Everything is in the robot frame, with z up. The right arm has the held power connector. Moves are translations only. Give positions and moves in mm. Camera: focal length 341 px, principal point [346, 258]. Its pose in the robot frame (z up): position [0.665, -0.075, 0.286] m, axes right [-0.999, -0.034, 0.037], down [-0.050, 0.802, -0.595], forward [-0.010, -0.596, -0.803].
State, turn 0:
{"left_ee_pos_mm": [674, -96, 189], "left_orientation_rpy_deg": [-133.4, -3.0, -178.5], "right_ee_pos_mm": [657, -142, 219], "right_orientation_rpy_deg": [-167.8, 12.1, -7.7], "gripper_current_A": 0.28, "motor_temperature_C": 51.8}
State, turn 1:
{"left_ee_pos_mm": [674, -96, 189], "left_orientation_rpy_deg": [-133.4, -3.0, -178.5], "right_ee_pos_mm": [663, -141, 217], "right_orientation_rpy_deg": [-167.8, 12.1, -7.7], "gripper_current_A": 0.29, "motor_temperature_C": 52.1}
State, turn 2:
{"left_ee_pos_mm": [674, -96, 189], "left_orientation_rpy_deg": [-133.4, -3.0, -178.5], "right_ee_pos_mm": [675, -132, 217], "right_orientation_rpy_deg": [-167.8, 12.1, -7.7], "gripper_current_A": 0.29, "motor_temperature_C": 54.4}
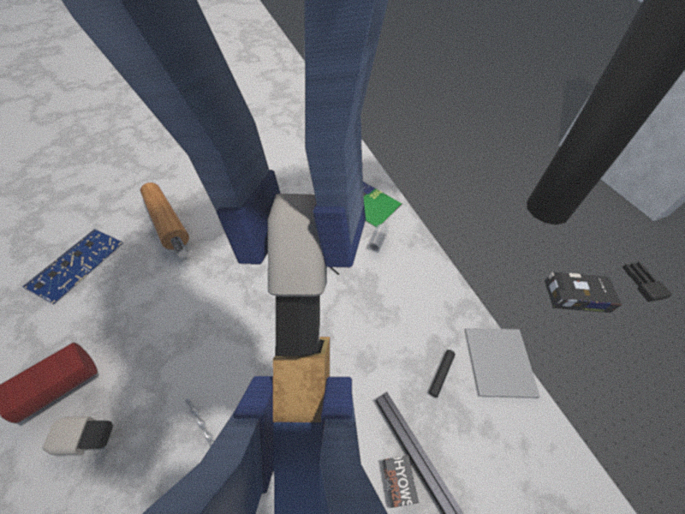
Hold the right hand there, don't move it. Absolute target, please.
[675, -132, 217]

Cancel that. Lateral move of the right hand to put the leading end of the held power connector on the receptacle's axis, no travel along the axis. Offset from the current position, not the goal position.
[-1, -3, -3]
